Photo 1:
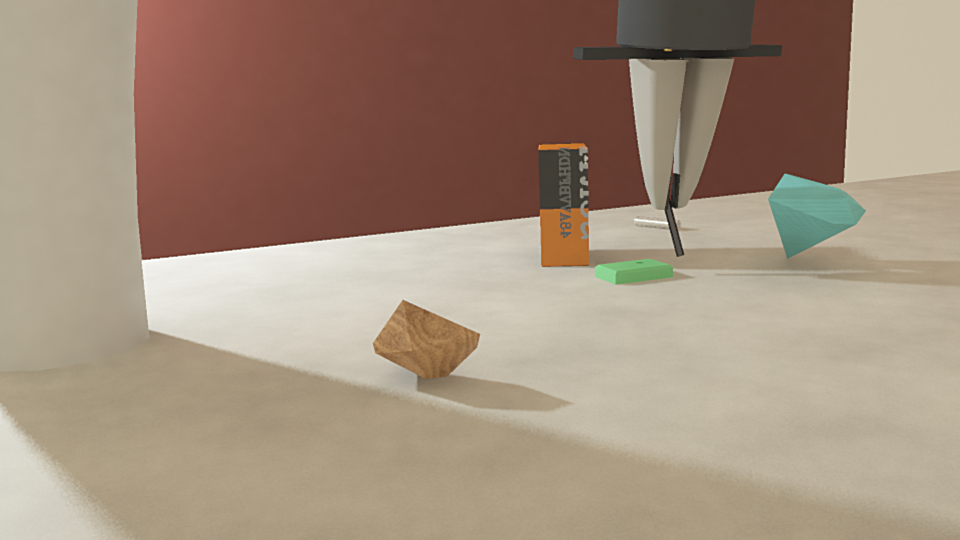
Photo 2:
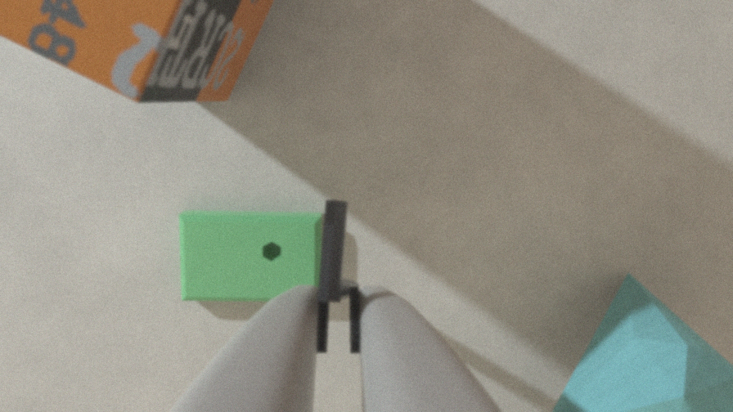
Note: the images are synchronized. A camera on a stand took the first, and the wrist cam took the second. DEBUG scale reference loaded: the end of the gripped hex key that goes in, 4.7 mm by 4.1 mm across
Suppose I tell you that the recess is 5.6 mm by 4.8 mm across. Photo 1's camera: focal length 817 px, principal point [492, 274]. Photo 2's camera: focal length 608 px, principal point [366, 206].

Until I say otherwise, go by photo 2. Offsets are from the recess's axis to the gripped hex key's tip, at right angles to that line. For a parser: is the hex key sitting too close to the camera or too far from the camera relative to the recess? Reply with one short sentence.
It is too far from the camera.

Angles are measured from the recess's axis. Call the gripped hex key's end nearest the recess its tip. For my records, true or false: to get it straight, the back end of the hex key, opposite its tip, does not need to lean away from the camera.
False

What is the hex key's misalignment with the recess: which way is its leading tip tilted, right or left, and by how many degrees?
Right, 9 degrees

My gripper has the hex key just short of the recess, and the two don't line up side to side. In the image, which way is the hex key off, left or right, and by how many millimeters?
Right, 22.7 mm
